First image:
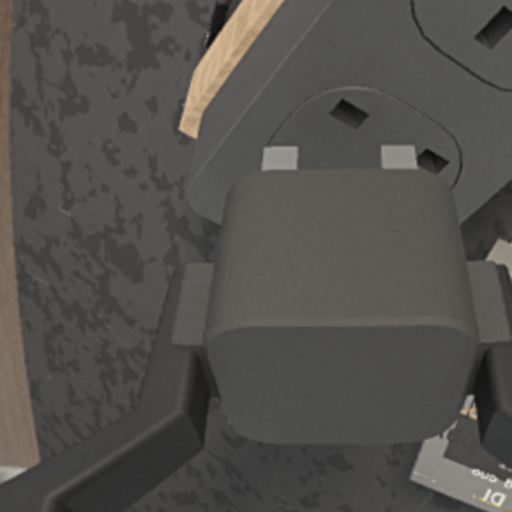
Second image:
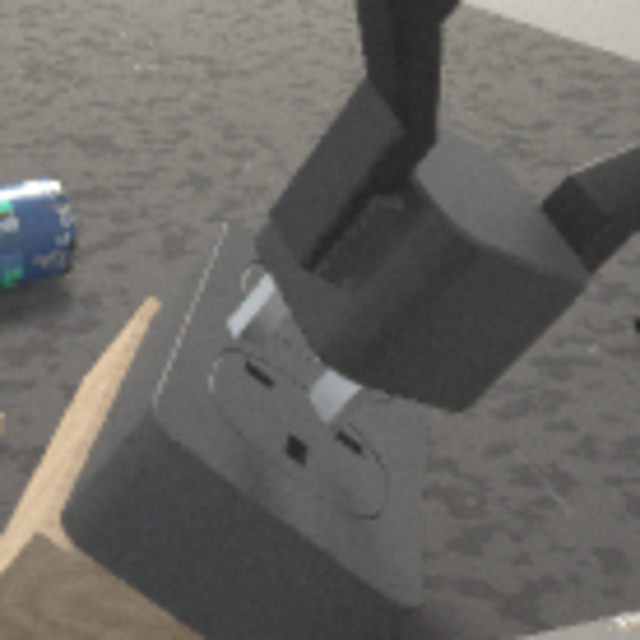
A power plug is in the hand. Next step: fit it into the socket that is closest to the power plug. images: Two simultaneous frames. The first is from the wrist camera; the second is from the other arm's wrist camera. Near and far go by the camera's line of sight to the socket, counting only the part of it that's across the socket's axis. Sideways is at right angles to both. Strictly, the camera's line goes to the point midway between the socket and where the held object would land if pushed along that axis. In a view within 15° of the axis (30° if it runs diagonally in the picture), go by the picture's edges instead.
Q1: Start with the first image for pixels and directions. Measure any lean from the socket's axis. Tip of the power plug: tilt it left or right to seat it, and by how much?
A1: Left by 2°
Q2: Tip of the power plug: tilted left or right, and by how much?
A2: Right by 2°
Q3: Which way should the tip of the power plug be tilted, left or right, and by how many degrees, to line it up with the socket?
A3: Left, 2 degrees
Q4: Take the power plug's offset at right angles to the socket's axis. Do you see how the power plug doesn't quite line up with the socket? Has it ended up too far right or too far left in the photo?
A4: It's ended up too far left.
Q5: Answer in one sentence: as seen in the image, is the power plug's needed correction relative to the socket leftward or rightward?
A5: Its needed correction is rightward.
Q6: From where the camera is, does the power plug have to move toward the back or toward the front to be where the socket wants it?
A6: back
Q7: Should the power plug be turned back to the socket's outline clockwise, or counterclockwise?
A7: clockwise
